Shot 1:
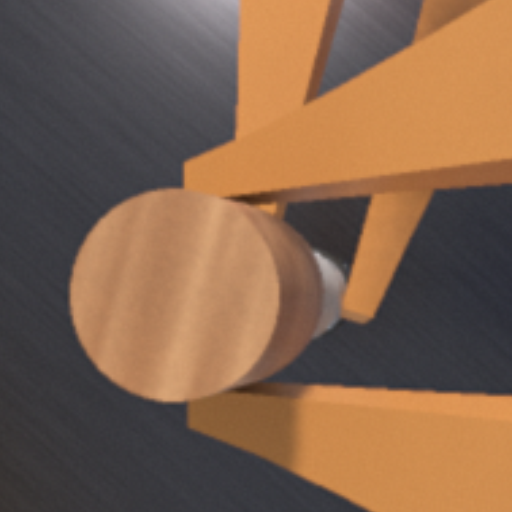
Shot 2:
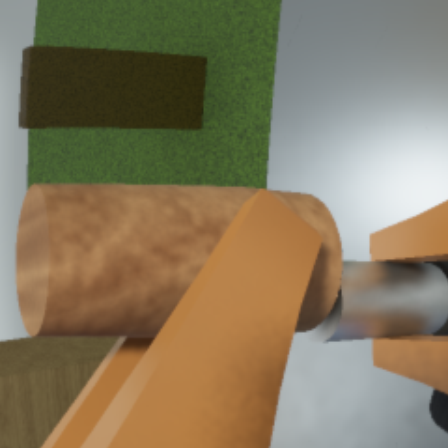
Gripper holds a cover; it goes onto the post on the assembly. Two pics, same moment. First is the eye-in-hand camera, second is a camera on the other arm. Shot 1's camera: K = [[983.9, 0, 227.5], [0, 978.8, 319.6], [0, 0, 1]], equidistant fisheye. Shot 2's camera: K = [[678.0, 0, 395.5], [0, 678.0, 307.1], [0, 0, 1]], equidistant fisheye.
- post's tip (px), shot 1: x=290, y=295
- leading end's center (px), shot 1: x=241, y=294
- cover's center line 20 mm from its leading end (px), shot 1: x=217, y=294
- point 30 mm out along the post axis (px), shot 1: x=264, y=296
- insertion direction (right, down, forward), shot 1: [0.16, -0.03, 0.99]
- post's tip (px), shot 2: x=316, y=301
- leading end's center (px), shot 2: x=299, y=262
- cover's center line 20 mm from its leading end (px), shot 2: x=192, y=261
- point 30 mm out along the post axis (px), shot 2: x=148, y=306
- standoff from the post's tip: 2 mm
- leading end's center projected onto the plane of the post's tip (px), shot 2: x=309, y=262
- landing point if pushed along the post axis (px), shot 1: x=243, y=294
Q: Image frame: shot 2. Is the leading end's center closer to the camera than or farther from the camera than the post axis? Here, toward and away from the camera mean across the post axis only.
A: farther
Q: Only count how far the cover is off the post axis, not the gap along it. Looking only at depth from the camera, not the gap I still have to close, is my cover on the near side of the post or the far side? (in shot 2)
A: It's on the far side.
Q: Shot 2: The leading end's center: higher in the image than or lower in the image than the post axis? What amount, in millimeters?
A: 6 mm higher
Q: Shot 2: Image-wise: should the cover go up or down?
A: Down
